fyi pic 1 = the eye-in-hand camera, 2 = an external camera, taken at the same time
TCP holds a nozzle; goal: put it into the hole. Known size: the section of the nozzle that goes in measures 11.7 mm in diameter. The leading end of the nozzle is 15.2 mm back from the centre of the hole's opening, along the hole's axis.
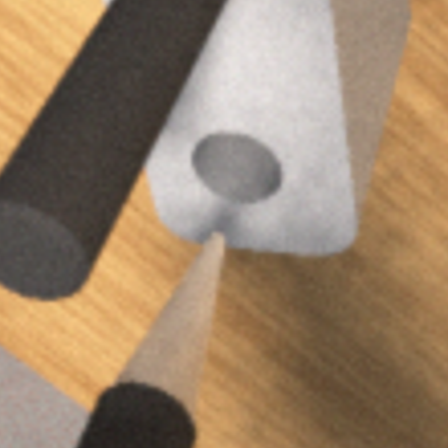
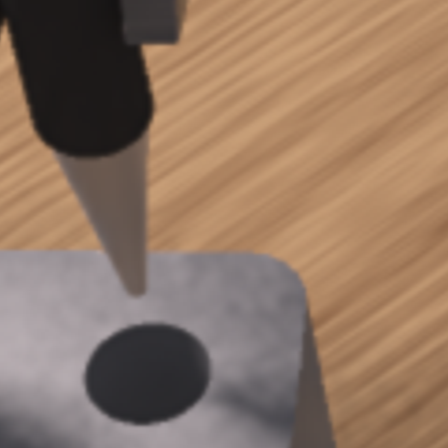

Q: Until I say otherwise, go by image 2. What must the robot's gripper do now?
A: It's lined up and straight, so slide it straight in.

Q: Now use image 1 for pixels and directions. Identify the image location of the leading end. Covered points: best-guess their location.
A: [217, 238]

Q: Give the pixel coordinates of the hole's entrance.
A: [236, 168]

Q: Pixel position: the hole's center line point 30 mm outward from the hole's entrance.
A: [180, 308]

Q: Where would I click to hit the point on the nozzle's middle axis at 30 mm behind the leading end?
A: [153, 400]

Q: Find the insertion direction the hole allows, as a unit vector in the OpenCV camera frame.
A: [0.36, -0.58, 0.73]

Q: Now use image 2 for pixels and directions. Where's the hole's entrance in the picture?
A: [147, 373]

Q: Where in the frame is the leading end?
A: [136, 289]

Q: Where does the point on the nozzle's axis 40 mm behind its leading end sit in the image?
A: [83, 70]

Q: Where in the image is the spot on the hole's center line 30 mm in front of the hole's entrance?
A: [109, 218]

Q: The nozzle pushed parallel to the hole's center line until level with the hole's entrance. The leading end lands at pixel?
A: [155, 366]

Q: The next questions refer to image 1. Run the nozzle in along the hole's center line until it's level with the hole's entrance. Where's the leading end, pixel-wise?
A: [243, 172]
